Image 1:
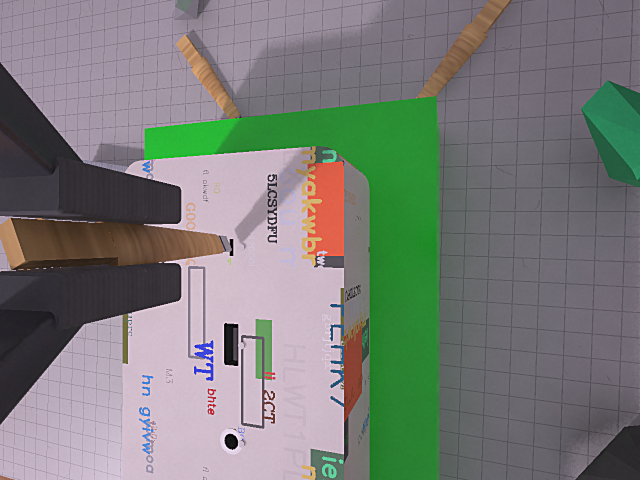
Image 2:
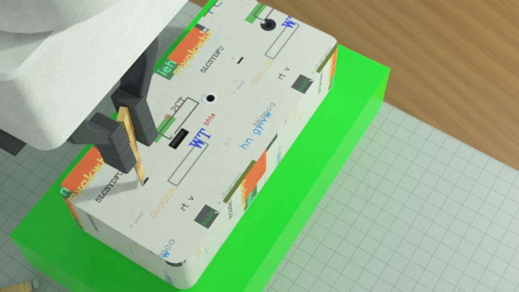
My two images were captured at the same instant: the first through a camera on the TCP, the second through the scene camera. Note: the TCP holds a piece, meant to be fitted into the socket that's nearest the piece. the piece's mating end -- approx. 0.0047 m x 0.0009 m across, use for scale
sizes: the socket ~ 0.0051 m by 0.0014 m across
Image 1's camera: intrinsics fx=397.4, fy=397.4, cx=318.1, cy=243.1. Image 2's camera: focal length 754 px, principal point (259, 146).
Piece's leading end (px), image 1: (227, 243)
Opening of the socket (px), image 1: (231, 247)
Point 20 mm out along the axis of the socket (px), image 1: (189, 248)
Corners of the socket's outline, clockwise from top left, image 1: (229, 238), (233, 238), (233, 256), (229, 256)
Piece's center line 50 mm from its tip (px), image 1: (73, 243)
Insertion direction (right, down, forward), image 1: [0.31, 0.00, 0.95]
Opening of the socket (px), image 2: (145, 181)
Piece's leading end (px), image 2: (143, 181)
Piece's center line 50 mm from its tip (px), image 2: (126, 126)
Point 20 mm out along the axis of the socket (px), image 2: (138, 161)
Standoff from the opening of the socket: 2.0 mm
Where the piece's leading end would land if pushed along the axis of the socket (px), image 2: (143, 183)
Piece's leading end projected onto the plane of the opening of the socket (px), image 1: (231, 243)
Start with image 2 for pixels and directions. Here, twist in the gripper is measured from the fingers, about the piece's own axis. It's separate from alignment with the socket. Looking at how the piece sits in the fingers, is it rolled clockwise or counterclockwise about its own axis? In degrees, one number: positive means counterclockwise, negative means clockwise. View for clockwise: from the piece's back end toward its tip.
26
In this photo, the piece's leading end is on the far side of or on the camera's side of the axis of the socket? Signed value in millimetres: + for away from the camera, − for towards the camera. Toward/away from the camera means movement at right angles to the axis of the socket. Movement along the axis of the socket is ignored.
-0.7
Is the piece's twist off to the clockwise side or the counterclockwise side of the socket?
counterclockwise
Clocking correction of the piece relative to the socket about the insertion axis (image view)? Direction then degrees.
CW 26 deg
